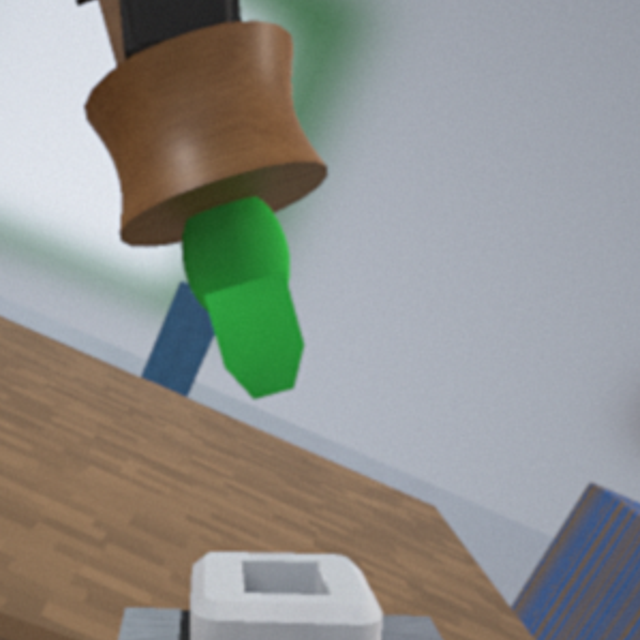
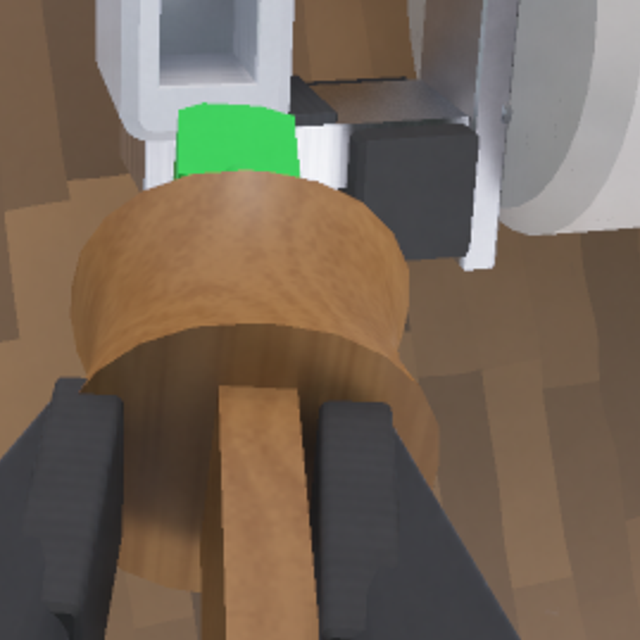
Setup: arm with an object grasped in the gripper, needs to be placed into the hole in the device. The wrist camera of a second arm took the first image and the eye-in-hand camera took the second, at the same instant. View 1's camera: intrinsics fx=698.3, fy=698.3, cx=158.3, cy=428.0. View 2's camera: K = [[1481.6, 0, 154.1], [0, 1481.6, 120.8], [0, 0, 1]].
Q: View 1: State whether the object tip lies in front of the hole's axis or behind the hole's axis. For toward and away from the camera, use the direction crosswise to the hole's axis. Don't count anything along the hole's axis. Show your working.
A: View 1: tip at (273, 394), hole at (282, 575)
View 2: tip at (229, 127), hole at (209, 37)
Let g be the gap along the axis, d the offset away from view 1's camera, and s the offset to the right in view 1
s ≈ -2.7 mm
In view 1 it looks 30.2 mm out along the axis: 0.91 g + 0.41 d = 30.2
In view 2 it looks 10.3 mm out along the axis: 0.33 g - 0.62 d - 0.71 s = 10.3
Solving: g = 31.7 mm, d = 3.3 mm
Final answer: Behind
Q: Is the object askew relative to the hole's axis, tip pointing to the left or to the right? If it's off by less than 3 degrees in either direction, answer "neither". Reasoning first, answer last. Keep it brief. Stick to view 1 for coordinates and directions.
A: Tip at (273, 394)
50 mm back along its center line: (194, 108)
If it were straight, that would be at (283, 76)
The difference has a component of 91.2 px to the left
At about 6.2 px/mm, that's 91.2 / 6.2 = 14.7 mm
Its tail end leans asin(14.7 / 50) = 17° that way, so its tip points to the right
Final answer: Right
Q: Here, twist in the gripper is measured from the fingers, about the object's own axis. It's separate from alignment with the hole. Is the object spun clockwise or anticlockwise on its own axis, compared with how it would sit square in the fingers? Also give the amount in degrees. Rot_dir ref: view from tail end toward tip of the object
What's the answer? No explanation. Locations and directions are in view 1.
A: Clockwise, 3 degrees
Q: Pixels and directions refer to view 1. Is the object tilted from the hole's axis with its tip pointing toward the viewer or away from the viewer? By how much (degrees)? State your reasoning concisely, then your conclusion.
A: If it were straight, the object would be seen about 80° from end-on
It's seen about 89° from end-on
Its tail end leans 89 - 80 = 9° away from the viewer, so its tip points toward the viewer
Final answer: Toward, 9 degrees
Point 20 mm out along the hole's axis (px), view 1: (286, 465)
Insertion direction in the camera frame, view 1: [0.00, 0.98, 0.22]
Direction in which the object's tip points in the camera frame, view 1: [0.27, 0.96, 0.03]
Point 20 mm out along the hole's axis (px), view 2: (239, 79)
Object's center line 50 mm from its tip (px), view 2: (245, 439)
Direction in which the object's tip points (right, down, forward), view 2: [0.01, -0.58, 0.82]
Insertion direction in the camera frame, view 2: [-0.16, -0.32, 0.93]
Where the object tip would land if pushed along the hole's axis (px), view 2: (183, 54)
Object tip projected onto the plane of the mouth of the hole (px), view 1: (267, 566)
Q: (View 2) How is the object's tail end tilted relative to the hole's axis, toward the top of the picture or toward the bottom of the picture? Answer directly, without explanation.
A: Down
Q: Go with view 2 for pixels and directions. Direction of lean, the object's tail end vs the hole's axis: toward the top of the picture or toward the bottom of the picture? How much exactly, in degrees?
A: Down, 16 degrees
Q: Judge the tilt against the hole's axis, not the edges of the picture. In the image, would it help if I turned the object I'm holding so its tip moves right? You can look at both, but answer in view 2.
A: No
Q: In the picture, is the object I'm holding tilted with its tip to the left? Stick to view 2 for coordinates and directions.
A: No
